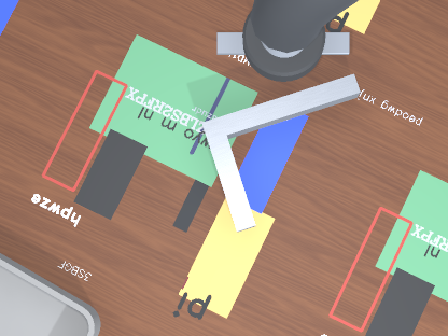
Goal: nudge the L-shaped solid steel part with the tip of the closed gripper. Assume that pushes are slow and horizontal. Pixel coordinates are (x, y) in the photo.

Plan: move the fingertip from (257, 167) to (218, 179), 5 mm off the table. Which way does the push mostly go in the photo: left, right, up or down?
left

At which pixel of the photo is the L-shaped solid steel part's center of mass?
(262, 137)

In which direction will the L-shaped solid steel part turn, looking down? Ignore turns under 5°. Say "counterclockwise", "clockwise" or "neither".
clockwise
